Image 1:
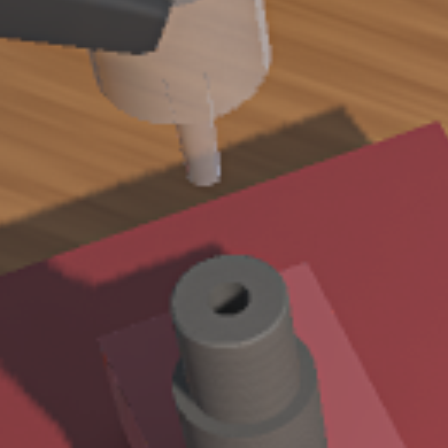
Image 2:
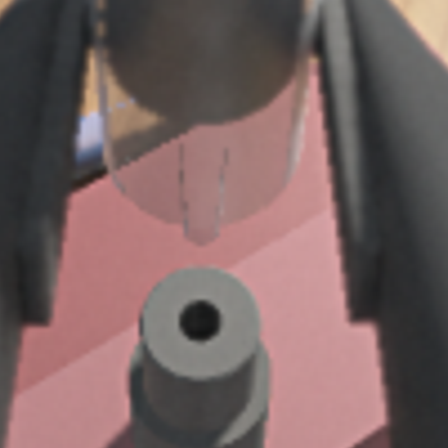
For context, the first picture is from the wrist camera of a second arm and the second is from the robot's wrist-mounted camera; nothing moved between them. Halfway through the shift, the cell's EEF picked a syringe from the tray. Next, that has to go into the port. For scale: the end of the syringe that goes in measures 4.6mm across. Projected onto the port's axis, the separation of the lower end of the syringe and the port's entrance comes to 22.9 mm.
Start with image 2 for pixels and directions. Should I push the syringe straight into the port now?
Yes. It's lined up and straight, so guide it straight in.
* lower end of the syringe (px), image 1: [204, 173]
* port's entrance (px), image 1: [228, 298]
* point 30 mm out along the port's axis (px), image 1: [196, 130]
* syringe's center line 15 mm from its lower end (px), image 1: [186, 81]
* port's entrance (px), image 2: [200, 321]
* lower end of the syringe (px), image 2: [201, 229]
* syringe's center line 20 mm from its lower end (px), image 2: [202, 128]
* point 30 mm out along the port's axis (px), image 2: [201, 196]
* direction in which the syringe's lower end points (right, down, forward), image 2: [-0.04, 0.65, 0.75]
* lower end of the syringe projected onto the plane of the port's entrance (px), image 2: [200, 321]
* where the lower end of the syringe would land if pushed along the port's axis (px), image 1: [228, 298]
